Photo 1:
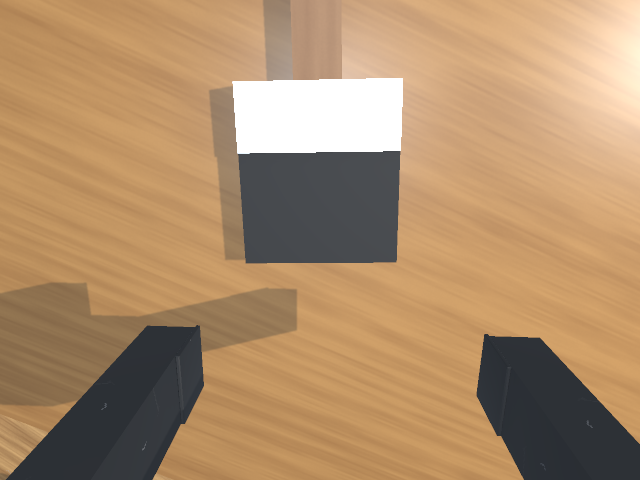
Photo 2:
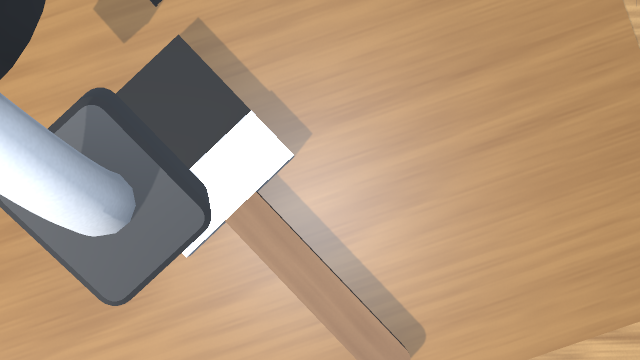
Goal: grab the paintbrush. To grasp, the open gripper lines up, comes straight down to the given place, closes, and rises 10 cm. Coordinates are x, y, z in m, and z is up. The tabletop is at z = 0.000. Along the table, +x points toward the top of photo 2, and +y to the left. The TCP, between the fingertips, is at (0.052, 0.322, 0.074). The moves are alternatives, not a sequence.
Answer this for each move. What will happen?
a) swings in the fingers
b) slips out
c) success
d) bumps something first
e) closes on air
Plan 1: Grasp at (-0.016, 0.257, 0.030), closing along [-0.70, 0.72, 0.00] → e
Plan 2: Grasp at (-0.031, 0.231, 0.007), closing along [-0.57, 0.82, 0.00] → c
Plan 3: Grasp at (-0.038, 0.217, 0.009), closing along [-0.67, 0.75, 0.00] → c
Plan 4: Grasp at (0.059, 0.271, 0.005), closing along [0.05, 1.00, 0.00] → d
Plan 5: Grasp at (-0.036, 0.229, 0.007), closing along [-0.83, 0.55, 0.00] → c
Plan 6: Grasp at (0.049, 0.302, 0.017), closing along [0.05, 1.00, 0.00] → e
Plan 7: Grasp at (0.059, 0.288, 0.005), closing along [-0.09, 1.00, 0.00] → b
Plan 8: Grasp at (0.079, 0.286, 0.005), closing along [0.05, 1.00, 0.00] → b
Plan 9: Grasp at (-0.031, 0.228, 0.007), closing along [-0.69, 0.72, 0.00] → c
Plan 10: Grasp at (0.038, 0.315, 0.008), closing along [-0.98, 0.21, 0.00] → b
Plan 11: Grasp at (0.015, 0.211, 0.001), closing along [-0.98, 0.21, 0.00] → d
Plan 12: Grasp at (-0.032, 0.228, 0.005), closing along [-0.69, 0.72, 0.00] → c
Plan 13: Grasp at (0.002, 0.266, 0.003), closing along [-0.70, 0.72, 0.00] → c
